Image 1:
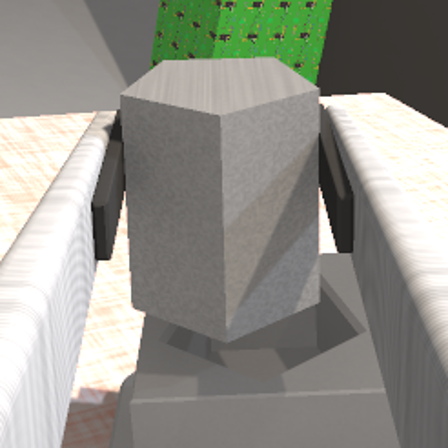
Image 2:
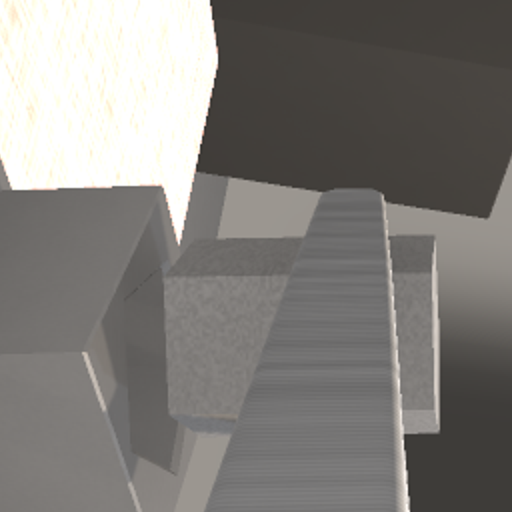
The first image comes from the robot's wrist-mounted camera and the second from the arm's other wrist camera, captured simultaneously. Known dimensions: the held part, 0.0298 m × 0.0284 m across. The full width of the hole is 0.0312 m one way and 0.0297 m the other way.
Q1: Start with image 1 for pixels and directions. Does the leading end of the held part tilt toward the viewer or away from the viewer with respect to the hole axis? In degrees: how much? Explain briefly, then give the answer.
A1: Leading end at [225, 290]
30 mm back along its center line: [220, 117]
If it were straight, that would be at [213, 119]
The difference has a component of 1.8 px away from the viewer
At about 2.31 px/mm, that's 1.8 / 2.31 = 0.8 mm
Its rear end leans asin(0.8 / 30) = 2° that way, so its leading end points toward the viewer
Answer: Toward, 2 degrees

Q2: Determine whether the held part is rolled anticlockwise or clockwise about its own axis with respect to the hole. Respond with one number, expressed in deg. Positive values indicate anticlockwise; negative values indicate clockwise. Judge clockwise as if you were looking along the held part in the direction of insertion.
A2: 2

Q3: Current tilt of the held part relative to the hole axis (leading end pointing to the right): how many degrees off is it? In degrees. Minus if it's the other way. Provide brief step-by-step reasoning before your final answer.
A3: Leading end at [225, 290]
30 mm back along its center line: [220, 117]
If it were straight, that would be at [213, 119]
The difference has a component of 7.2 px to the right
At about 6.45 px/mm, that's 7.2 / 6.45 = 1.1 mm
Its rear end leans asin(1.1 / 30) = 2° that way, so its leading end points to the left
Answer: -2

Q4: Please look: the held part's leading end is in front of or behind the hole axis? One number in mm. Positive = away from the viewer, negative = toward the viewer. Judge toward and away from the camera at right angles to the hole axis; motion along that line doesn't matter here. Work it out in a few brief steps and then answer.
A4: Image 1: leading end at [225, 290], hole at [261, 316]
Image 2: leading end at [190, 340], hole at [161, 370]
Let g be the gap along the axis, d the offset away from image 1's camera, and s the offset to the right in image 1
s ≈ -5.7 mm
In image 1 it looks 4.6 mm out along the axis: 0.85 g + 0.53 d + 0.01 s = 4.6
In image 2 it looks -4.1 mm across the axis (down is positive): -0.65 d + 0.76 s = -4.1
Solving: g = 5.7 mm, d = -0.4 mm
Answer: -0.4
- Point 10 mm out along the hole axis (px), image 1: [258, 263]
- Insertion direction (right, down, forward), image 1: [0.06, 0.95, 0.30]
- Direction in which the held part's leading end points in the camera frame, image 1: [0.02, 0.96, 0.27]
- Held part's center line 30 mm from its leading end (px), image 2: [396, 337]
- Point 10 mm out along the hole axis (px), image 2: [227, 368]
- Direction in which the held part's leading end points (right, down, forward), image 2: [-1.00, 0.02, -0.01]
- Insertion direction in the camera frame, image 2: [-1.00, 0.03, 0.03]
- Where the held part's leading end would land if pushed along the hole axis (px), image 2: [151, 342]
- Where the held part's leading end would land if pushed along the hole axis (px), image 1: [227, 320]

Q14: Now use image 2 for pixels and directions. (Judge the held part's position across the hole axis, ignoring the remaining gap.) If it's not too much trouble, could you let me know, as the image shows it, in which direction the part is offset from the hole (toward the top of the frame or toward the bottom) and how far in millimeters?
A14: Toward the top of the frame, 4.2 mm

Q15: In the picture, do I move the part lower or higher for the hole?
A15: Move it lower in the picture.
